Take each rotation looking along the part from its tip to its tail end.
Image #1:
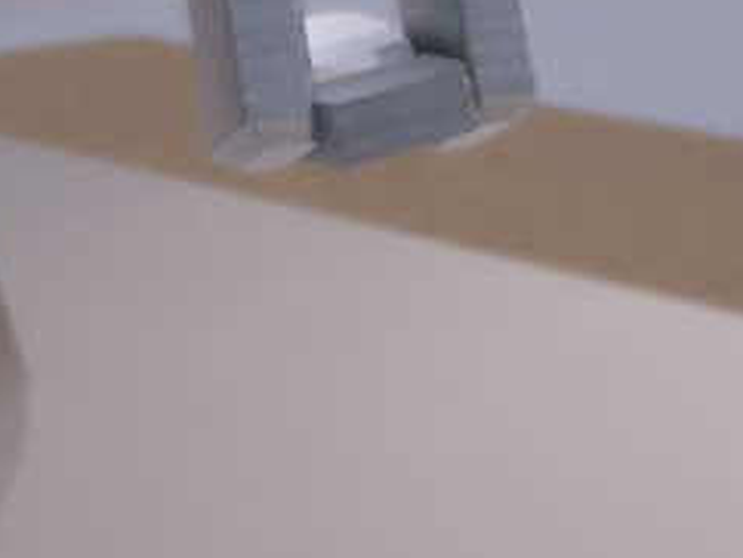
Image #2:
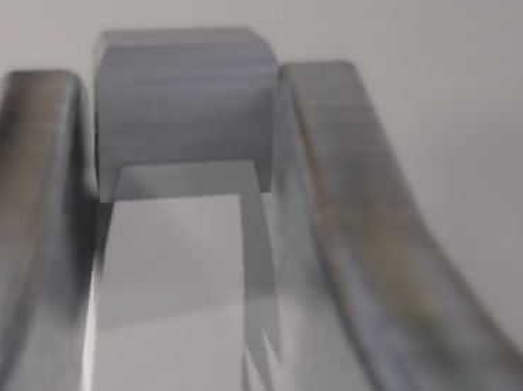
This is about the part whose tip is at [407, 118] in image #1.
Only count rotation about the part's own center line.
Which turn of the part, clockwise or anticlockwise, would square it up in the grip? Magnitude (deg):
10° clockwise
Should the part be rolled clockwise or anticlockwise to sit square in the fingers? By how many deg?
10° clockwise
